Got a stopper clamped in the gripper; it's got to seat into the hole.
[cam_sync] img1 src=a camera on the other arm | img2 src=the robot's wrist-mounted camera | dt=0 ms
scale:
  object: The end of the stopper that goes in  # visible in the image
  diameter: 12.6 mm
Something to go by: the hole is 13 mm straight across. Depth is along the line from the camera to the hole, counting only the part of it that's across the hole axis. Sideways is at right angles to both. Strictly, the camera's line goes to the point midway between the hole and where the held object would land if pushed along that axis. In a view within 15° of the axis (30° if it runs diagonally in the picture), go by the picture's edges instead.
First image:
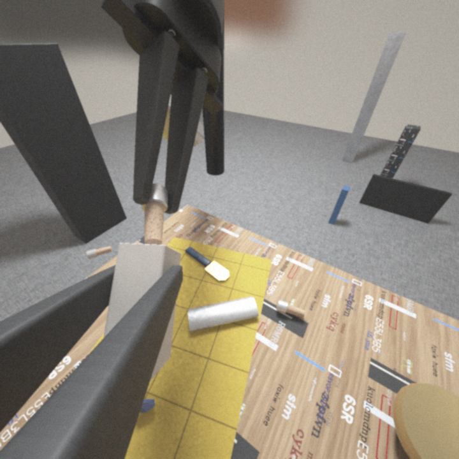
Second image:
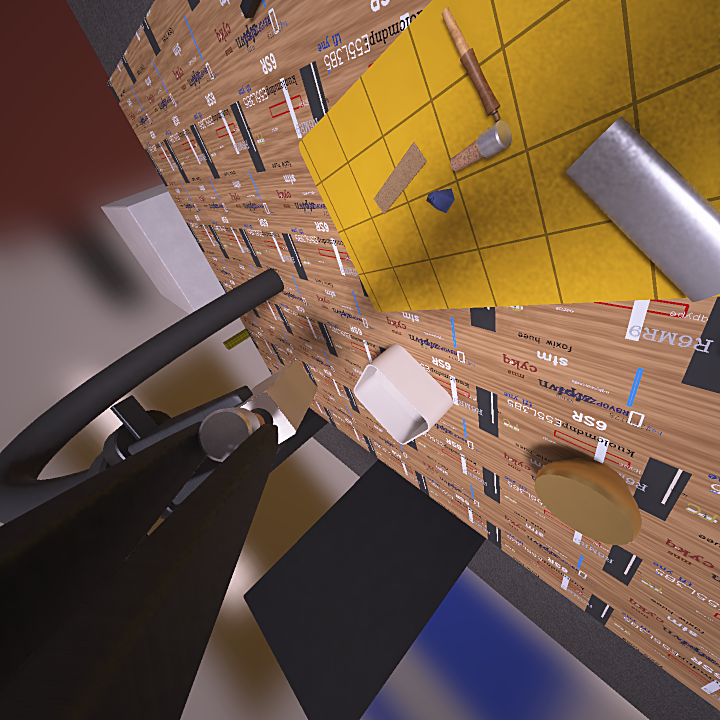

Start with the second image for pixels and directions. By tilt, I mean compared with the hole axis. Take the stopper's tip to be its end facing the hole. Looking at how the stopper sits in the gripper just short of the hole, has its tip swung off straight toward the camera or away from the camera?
Its tip has swung 20° away from the camera.
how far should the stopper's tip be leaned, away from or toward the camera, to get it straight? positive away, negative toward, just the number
-20°
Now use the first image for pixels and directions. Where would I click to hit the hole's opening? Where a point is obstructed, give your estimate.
(154, 250)
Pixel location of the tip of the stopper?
(153, 242)
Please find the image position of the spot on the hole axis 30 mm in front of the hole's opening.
(160, 205)
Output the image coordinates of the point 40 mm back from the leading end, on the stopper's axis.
(154, 194)
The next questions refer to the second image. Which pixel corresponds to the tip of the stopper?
(253, 424)
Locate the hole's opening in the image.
(259, 421)
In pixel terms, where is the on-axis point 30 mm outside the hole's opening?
(233, 453)
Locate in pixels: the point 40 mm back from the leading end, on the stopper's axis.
(227, 434)
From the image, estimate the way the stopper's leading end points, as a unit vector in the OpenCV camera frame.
[-0.09, 0.11, 0.99]
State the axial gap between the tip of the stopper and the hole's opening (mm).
4.5 mm
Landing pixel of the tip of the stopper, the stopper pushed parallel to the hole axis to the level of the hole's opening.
(256, 420)
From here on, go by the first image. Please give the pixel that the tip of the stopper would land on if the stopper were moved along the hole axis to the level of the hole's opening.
(152, 249)
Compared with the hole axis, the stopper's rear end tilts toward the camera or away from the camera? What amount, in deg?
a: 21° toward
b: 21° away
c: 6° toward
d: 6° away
b
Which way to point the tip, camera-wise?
Away from the camera.
